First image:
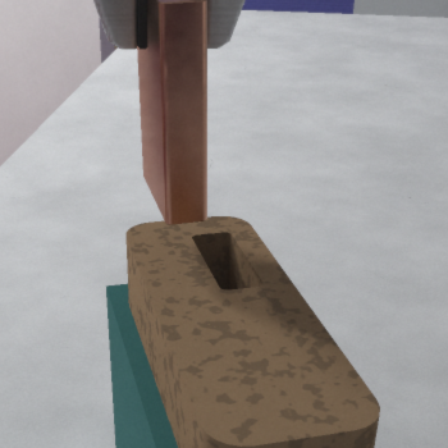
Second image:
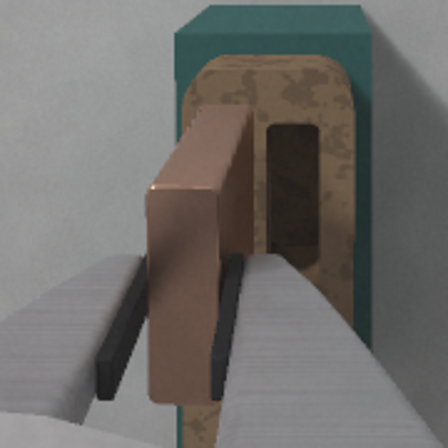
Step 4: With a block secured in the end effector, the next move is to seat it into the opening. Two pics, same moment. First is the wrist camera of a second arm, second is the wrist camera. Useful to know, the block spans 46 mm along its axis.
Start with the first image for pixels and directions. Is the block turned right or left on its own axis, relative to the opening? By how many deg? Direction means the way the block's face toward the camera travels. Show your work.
Across its leading end, its midline runs from [153, 198] to [193, 194]
Matched to the opening, that would run from [153, 198] to [193, 194]
So it's rolled about 0°
Answer: 0°

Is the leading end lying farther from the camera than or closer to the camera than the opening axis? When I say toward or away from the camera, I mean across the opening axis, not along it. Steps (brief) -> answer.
The first image: leading end at [173, 196], opening at [225, 259]
The second image: leading end at [227, 185], opening at [292, 201]
Let g be the gap along the axis, d the offset away from the first image's camera, and s the offset to the right in the first image
s ≈ -12.5 mm
In the first image it looks 14.2 mm out along the axis: 0.9 g + 0.44 d + 0.02 s = 14.2
In the second image it looks -1.4 mm out along the axis: 0.29 g - 0.95 d + 0.13 s = -1.4
Solving: g = 14.1 mm, d = 4.1 mm
Answer: farther

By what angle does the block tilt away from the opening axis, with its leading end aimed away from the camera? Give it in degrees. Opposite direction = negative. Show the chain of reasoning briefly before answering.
If it were straight, the block would be seen about 68° from end-on
It's seen about 66° from end-on
Its rear end leans 68 - 66 = 2° closer to the camera, so its leading end points farther from the camera
Answer: 2

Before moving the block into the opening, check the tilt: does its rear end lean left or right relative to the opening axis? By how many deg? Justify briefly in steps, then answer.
Leading end at [173, 196]
30 mm back along its center line: [170, 65]
If it were straight, that would be at [172, 64]
The difference has a component of 2.0 px left
At about 4.7 px/mm, that's 2.0 / 4.7 = 0.4 mm
Its rear end leans asin(0.4 / 30) = 1° that way, so its leading end points right
Answer: 1° left
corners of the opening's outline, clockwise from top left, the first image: [190, 235], [229, 231], [265, 285], [221, 290]
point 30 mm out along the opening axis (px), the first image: [229, 135]
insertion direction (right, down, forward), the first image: [-0.01, 0.84, 0.54]
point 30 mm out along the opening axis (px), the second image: [286, 257]
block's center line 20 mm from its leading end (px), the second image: [211, 225]
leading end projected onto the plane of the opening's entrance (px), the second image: [234, 164]
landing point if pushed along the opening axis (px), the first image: [174, 251]
